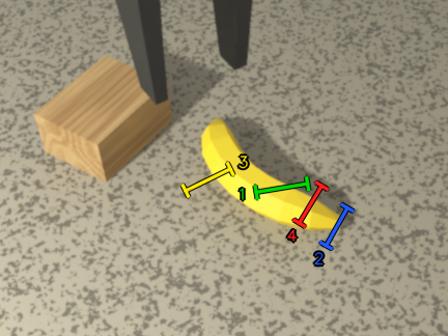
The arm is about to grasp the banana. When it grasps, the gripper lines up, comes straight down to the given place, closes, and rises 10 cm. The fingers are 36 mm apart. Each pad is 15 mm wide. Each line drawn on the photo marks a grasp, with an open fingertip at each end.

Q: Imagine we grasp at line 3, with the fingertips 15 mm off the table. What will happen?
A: A finger hits the banana on the way in.
